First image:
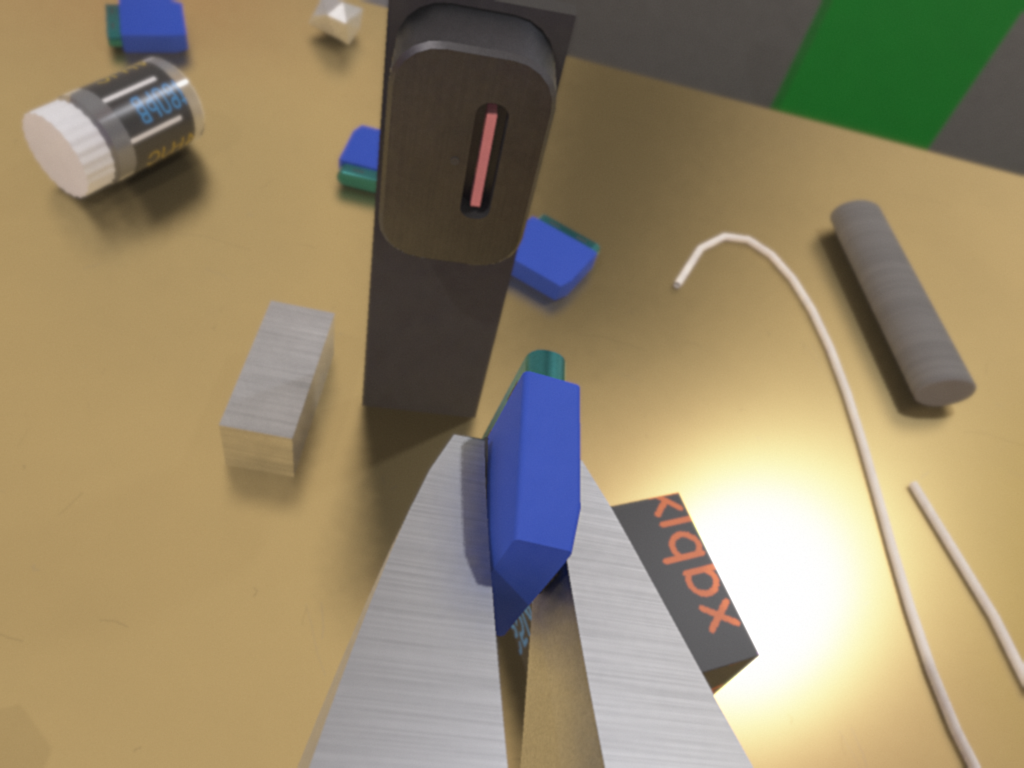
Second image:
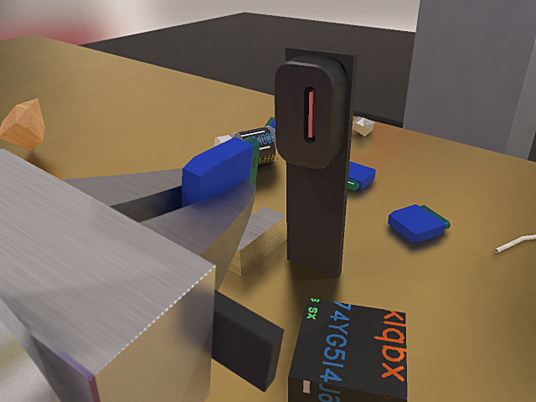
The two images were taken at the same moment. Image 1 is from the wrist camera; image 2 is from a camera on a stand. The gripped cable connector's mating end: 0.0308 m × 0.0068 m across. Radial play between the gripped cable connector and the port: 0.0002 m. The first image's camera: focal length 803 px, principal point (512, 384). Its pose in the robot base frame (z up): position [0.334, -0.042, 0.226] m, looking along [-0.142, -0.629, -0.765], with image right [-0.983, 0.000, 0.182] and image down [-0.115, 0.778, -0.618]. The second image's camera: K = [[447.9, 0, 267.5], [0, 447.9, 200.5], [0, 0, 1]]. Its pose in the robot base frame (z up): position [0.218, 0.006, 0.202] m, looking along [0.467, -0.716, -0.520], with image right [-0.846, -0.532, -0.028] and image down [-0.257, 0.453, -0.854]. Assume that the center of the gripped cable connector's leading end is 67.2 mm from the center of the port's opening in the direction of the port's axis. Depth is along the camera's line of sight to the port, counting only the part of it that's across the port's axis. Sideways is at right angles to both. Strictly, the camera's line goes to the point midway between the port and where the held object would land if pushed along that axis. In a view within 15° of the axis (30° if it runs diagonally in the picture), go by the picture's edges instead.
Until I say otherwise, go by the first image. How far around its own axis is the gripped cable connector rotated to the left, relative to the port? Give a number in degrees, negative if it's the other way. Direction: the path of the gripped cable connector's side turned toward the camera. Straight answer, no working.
-9

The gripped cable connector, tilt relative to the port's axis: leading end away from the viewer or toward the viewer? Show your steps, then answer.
Leading end at (519, 407)
30 mm back along its center line: (510, 562)
If it were straight, that would be at (520, 566)
The difference has a component of 3.8 px toward the viewer
At about 3.05 px/mm, that's 3.8 / 3.05 = 1.2 mm
Its tail end leans asin(1.2 / 30) = 2° that way, so its leading end points away from the viewer
Final answer: away

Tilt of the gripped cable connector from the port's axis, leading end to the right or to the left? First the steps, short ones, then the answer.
Leading end at (519, 407)
30 mm back along its center line: (510, 562)
If it were straight, that would be at (520, 566)
The difference has a component of 10.5 px to the left
At about 6.71 px/mm, that's 10.5 / 6.71 = 1.6 mm
Its tail end leans asin(1.6 / 30) = 3° that way, so its leading end points to the right
Final answer: right

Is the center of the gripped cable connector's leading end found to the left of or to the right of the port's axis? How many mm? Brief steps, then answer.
Leading end at (519, 407), port at (483, 164)
Gap along the axis ≈ 67.2 mm
Pushed straight in, it lands at (517, 170)
Its miss has a component of 34.4 px to the right
Scale that way ≈ 4.45 px/mm
Offset = 34.4 / 4.45 = 7.7 mm
Final answer: 7.7 mm right

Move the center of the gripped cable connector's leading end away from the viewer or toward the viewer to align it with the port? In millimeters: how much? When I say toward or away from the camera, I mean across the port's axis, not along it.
1.2 mm toward

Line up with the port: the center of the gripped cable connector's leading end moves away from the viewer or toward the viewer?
toward
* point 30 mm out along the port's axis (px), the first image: (479, 255)
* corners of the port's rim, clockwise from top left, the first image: (477, 100), (511, 106), (487, 220), (458, 216)
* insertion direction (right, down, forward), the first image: [0.00, -0.78, 0.63]
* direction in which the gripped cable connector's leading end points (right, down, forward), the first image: [0.05, -0.75, 0.66]
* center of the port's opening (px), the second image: (309, 115)
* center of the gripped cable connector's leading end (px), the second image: (250, 171)
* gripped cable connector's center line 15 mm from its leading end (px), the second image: (226, 185)
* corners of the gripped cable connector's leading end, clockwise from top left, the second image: (247, 134), (261, 140), (253, 205), (240, 198)
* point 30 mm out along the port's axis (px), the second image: (280, 135)
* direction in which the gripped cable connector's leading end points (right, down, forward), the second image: [0.58, -0.41, 0.70]
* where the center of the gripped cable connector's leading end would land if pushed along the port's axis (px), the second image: (323, 118)

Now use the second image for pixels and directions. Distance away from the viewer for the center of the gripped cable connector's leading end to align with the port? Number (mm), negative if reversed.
+6.0

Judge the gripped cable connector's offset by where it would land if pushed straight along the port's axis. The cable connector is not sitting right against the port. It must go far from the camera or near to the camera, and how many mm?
Far from the camera, by 6.0 mm.
